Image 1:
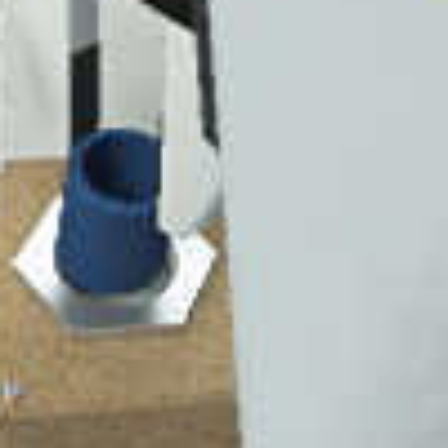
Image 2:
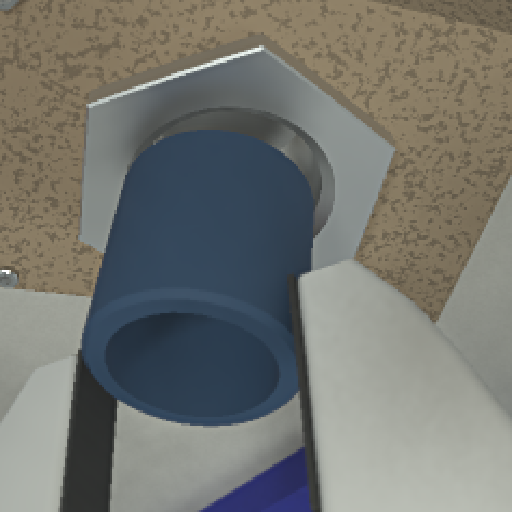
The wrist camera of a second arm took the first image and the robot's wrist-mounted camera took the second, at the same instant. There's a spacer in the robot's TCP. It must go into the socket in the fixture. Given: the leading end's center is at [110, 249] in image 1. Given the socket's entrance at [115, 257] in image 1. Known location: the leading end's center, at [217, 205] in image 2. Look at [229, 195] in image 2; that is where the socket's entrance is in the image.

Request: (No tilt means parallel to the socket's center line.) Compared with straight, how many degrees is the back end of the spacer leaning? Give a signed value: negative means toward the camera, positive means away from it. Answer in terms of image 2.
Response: +4°
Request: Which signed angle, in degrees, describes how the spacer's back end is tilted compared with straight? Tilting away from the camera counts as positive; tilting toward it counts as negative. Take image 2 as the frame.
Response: +4°
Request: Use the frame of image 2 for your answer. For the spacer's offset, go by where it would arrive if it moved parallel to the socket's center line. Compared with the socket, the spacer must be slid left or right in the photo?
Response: Right
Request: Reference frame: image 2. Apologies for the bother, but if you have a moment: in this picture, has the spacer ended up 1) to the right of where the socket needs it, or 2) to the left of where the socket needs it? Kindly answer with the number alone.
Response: 2
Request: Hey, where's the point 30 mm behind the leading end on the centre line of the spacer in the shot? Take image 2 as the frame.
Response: [192, 365]
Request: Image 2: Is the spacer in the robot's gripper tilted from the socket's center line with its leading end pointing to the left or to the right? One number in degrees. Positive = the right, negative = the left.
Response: 6
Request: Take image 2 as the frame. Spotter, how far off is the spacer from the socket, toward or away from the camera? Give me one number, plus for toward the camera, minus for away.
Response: +2 mm
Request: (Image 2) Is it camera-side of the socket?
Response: Yes.
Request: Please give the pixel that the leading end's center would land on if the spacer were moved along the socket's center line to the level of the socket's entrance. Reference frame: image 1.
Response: [109, 263]
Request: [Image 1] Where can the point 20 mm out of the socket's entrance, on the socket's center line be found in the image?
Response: [119, 200]
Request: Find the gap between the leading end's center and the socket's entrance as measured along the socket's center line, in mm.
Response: 5 mm
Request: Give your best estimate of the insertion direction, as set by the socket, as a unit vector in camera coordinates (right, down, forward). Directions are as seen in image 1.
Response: [-0.03, 0.85, 0.53]
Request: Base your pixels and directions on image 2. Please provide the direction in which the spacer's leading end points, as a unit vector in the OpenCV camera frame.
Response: [0.13, -0.82, 0.55]
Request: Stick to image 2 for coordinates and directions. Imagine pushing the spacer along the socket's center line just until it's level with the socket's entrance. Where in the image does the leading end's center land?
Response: [217, 184]
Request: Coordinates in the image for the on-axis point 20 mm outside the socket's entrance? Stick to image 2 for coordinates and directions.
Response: [230, 284]
